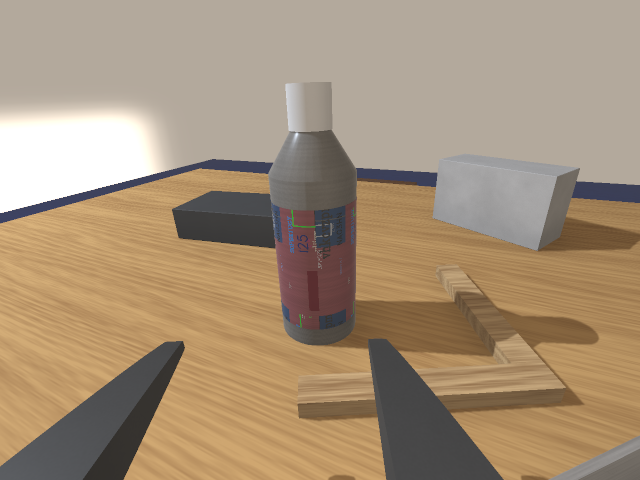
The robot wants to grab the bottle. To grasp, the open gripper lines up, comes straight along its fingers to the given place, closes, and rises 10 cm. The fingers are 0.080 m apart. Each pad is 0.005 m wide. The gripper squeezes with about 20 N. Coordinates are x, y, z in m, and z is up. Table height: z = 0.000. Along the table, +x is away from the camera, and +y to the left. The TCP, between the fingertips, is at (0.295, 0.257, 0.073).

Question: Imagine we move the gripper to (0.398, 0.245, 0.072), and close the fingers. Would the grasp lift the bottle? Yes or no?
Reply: Yes

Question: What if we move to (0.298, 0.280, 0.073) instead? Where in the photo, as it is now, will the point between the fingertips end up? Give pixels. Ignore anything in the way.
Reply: (225, 340)

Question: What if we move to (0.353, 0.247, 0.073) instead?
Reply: (304, 274)
